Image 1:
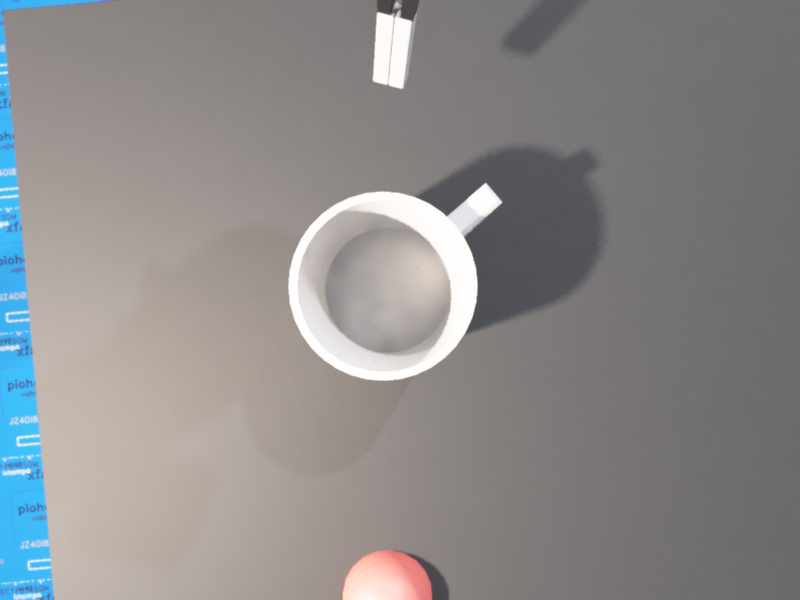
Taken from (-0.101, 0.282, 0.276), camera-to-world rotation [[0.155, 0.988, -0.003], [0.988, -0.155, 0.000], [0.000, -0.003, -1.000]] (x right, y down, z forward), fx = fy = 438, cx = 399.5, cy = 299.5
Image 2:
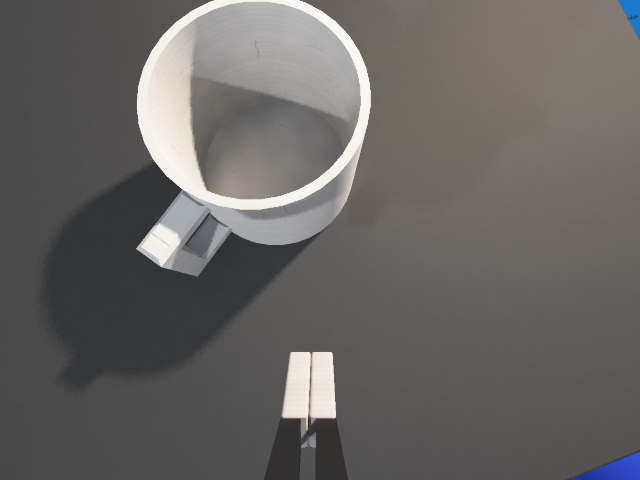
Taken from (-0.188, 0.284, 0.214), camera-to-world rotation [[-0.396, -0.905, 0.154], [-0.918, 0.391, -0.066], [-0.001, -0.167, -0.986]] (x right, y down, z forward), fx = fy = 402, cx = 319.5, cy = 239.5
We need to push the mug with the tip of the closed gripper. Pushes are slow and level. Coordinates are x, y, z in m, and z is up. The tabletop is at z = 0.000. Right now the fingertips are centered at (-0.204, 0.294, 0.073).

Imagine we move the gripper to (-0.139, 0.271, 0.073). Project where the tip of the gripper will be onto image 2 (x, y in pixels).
(299, 171)

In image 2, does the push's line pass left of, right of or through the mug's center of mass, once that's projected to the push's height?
Right of it

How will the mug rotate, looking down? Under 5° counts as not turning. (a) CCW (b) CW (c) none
a

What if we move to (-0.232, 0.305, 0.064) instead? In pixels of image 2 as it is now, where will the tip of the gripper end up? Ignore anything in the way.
(314, 452)

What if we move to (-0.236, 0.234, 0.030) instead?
(467, 364)

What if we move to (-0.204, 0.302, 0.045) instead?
(294, 363)

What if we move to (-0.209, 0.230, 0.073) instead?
(488, 302)
